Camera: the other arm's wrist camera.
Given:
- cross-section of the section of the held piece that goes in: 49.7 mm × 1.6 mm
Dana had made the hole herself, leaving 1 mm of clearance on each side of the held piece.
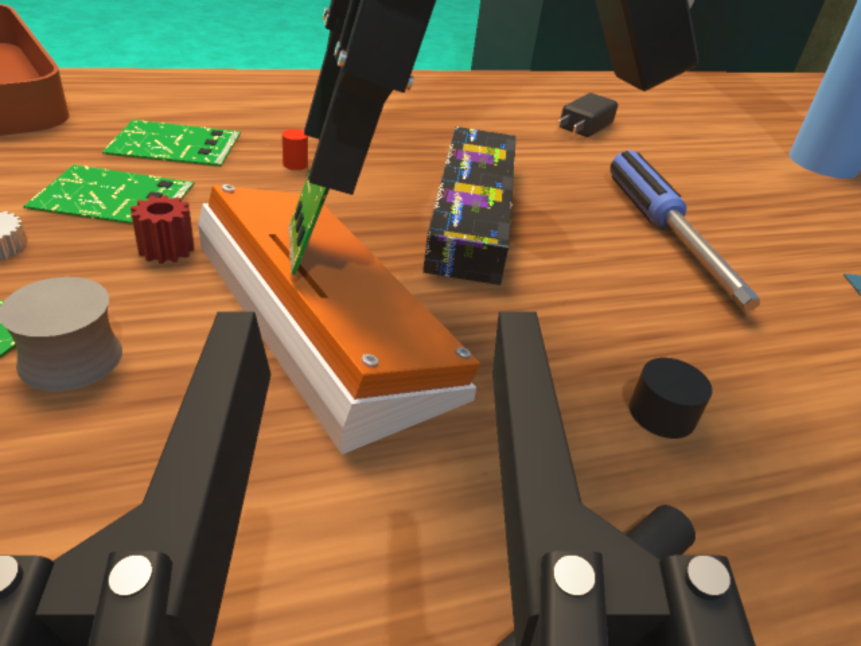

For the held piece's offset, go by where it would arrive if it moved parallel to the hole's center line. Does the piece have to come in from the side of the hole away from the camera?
Yes

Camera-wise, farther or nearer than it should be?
Farther

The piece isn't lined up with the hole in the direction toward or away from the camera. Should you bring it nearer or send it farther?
Nearer

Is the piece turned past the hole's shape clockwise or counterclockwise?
clockwise

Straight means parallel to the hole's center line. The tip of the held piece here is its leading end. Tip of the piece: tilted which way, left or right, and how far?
5° to the left

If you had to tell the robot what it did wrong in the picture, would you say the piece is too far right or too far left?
I'd say it's too far left.

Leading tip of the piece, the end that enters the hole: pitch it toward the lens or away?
Away

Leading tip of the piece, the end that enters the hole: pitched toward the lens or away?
Toward the lens
